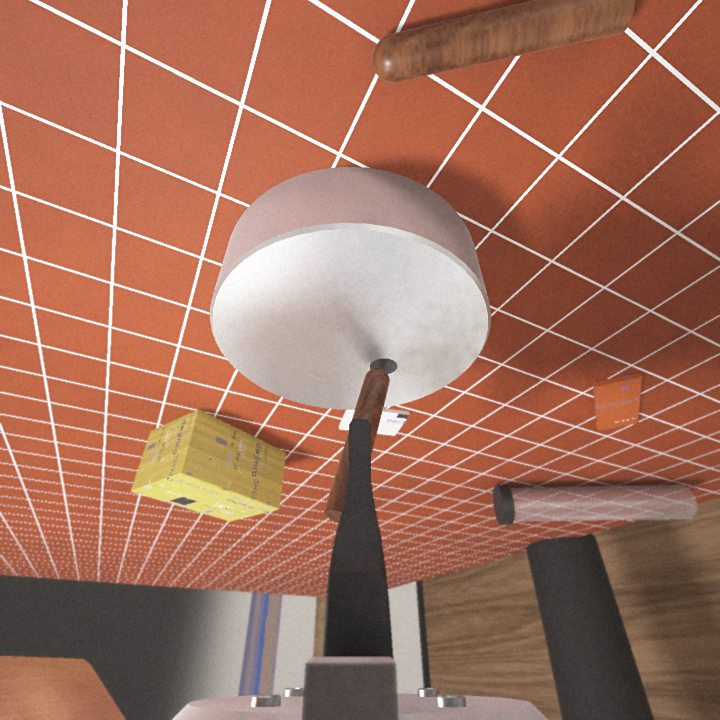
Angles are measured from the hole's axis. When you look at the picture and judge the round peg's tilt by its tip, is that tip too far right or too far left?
The tip is too far right.

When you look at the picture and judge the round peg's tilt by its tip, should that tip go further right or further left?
The tip should go further left.

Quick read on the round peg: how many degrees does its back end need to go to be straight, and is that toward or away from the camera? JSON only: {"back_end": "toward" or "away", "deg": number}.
{"back_end": "away", "deg": 4}

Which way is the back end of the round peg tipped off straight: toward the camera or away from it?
The back end is tipped toward the camera.

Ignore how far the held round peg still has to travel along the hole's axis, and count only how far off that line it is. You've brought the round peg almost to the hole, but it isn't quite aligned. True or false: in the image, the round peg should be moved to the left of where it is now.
False

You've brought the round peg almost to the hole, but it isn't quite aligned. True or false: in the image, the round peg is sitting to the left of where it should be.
True
